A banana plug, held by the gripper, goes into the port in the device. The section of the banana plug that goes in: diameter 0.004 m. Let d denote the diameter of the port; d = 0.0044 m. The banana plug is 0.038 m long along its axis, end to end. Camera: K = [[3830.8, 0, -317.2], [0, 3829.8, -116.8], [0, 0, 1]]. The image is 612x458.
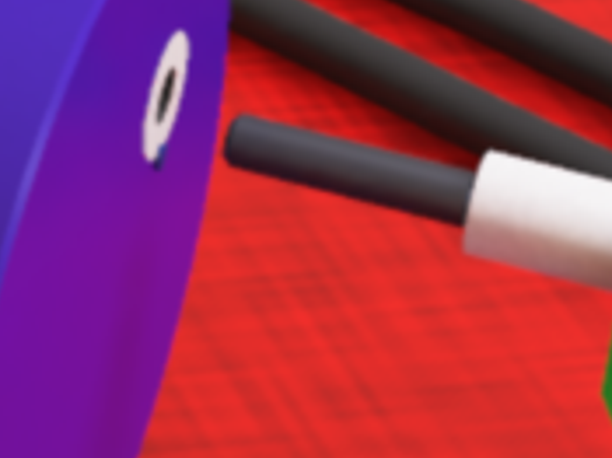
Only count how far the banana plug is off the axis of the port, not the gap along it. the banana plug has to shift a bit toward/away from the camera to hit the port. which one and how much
toward, 2 mm

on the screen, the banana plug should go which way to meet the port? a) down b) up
b

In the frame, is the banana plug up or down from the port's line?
It's down from the line in the frame.
